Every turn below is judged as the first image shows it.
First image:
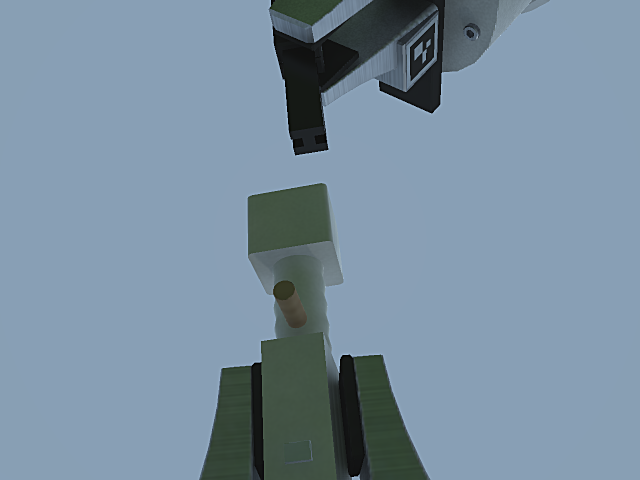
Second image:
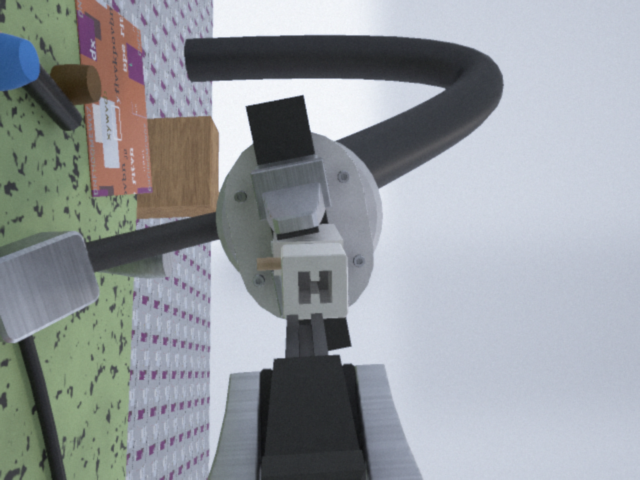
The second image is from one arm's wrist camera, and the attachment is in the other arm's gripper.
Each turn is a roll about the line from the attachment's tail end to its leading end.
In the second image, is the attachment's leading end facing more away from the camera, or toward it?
Toward

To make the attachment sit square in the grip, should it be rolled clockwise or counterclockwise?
Clockwise

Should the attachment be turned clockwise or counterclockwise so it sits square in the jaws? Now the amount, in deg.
9.5° clockwise

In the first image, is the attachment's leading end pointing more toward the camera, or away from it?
Away
